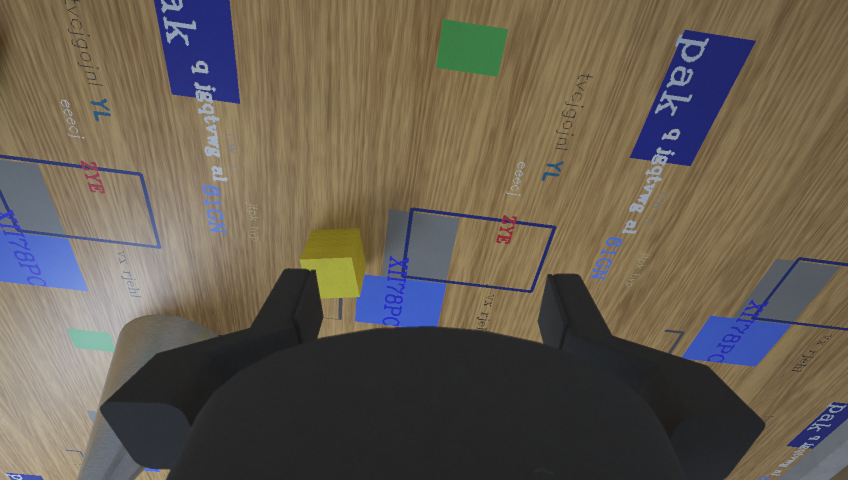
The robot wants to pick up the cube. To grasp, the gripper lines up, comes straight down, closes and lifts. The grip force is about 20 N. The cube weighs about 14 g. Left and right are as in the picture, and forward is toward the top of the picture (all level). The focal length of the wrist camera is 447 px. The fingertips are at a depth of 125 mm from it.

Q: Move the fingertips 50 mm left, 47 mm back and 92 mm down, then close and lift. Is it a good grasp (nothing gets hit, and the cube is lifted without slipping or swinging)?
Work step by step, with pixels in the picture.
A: Open fingertips: (274, 239) and (395, 241)
Their height above the table: 7 mm
Way in: clear.
The fingers overlap it by 18 mm from their tips.
Width at the pads: 25 mm
Once gripped, the pads press on it head-on.
Weight: about 14 g
Center of mass: (335, 263), 9 mm horizontally from the middle of where it's gripped
The pads can hold that.
Answer: Yes

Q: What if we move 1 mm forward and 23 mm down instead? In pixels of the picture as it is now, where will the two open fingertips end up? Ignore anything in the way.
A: (335, 242) and (528, 246)

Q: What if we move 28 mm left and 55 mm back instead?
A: (260, 409) and (436, 413)

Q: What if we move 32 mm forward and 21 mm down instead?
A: (321, 156) and (544, 159)

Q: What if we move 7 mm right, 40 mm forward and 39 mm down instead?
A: (351, 107) and (559, 110)
